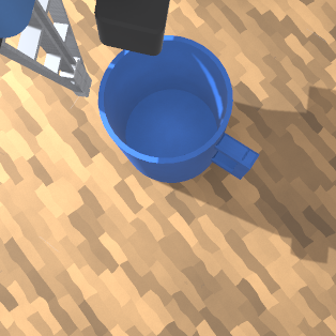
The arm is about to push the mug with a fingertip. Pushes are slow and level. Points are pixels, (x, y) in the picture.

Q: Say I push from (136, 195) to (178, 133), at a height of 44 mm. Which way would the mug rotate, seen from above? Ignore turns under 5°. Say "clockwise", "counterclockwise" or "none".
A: counterclockwise
